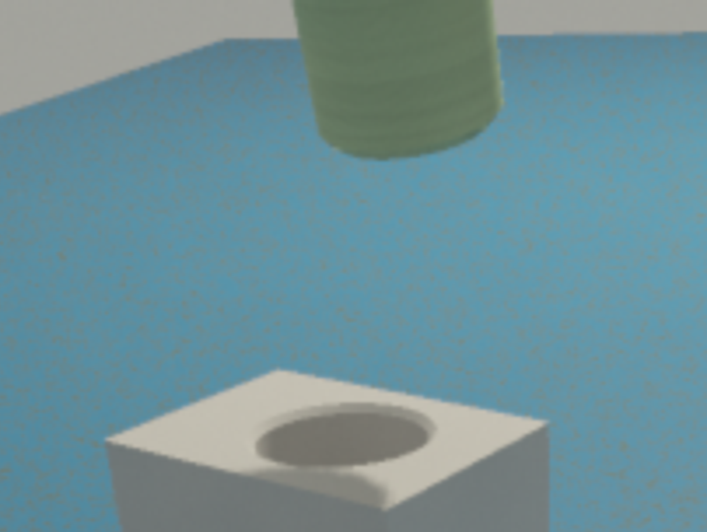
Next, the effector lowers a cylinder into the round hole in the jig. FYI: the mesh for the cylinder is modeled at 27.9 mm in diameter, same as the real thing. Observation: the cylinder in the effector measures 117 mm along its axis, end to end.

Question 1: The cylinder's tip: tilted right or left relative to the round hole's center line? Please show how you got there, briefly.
Tip at (411, 128)
10 mm back along its center line: (401, 55)
If it were straight, that would be at (407, 52)
The difference has a component of 7.4 px left
At about 6.93 px/mm, that's 7.4 / 6.93 = 1.1 mm
Its top leans asin(1.1 / 10) = 6° that way, so its tip points right
So: right
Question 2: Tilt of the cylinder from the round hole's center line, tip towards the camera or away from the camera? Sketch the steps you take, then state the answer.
If it were straight, the cylinder would be seen about 82° from end-on
It's seen about 72° from end-on
Its top leans 82 - 72 = 10° towards the camera, so its tip points away from the camera
So: away
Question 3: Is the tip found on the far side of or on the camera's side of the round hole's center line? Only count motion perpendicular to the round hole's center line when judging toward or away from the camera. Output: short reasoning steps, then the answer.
Tip at (411, 128), round hole at (341, 433)
Gap along the axis ≈ 42.6 mm
Pushed straight in, it lands at (427, 412)
Its miss has a component of 16.4 px away from the camera
Scale that way ≈ 2.03 px/mm
Offset = 16.4 / 2.03 = 8.1 mm
So: far side
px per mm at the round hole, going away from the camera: 2.1
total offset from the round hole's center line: 16.3 mm
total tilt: 12°
